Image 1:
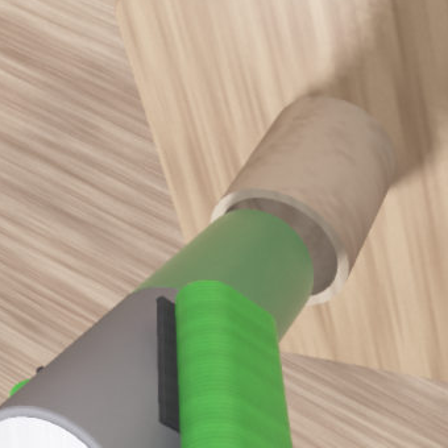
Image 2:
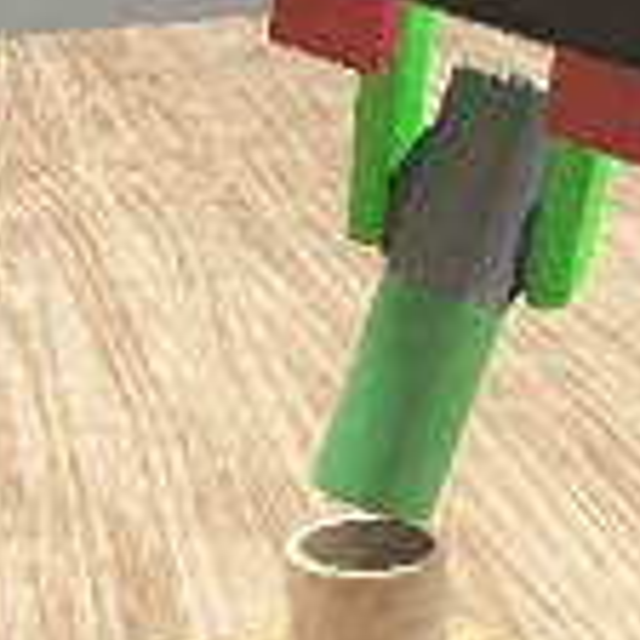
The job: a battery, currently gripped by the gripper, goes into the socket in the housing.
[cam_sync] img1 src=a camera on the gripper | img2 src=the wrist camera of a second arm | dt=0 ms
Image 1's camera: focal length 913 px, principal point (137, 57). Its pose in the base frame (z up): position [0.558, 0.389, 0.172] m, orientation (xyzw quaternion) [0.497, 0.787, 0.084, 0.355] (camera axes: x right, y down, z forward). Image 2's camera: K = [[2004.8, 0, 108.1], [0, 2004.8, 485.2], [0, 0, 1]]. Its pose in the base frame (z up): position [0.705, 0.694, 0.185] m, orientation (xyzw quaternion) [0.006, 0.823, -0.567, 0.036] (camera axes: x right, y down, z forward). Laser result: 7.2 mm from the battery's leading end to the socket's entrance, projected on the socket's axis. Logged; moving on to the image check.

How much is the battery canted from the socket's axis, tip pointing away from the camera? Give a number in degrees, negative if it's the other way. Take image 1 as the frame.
21
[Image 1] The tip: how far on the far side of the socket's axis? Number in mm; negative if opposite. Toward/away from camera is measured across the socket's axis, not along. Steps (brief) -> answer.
Image 1: tip at (254, 267), socket at (276, 248)
Image 2: tip at (369, 499), socket at (366, 544)
Let g be the gap along the axis, d the offset away from image 1's camera, and s the offset to the right in image 1
s ≈ -1.7 mm
In image 1 it looks 4.7 mm out along the axis: 0.73 g + 0.68 d = 4.7
In image 2 it looks 0.7 mm across the axis (right is positive): -1.0 d + 0.09 s = 0.7
Solving: g = 7.2 mm, d = -0.9 mm
Answer: -0.9
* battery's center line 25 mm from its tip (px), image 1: (201, 326)
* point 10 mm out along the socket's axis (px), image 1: (255, 286)
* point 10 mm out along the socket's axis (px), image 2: (365, 487)
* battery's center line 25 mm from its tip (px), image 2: (421, 356)
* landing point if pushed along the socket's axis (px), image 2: (370, 540)
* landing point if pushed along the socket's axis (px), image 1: (270, 240)
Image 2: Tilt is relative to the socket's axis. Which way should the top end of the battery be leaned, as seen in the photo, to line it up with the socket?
Left
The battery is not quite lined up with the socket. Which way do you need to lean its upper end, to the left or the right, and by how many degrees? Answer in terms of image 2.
To the left, 20°
